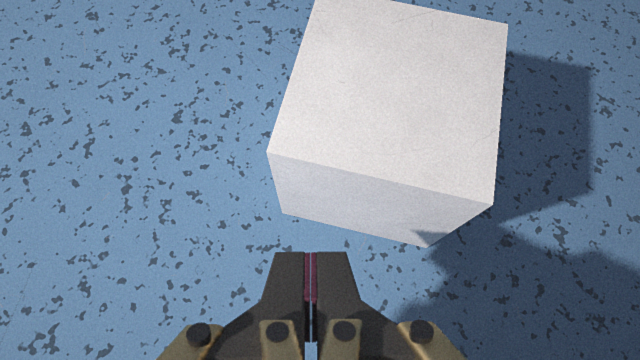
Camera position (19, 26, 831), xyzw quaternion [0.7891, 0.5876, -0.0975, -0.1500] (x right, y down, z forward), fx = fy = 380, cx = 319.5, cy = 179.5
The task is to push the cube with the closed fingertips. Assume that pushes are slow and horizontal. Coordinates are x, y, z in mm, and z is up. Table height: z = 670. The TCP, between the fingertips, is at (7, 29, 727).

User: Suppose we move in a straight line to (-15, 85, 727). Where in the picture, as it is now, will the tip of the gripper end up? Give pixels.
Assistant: (467, 149)

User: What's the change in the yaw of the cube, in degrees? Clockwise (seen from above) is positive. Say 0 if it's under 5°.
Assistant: -31

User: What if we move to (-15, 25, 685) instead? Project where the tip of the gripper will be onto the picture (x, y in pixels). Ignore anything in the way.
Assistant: (285, 233)

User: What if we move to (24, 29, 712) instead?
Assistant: (327, 336)
